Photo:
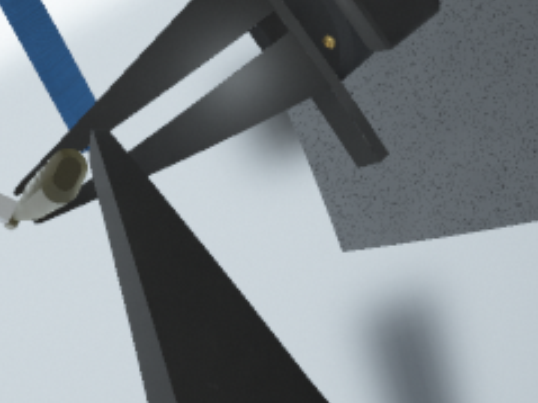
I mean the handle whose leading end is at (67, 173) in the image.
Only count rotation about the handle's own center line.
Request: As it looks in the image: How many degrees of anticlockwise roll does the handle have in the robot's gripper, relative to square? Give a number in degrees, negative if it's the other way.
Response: 29
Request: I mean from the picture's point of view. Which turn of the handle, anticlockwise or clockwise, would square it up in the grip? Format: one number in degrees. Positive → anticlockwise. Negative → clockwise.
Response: -29
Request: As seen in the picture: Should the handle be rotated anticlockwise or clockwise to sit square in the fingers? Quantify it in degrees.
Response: clockwise, 29°
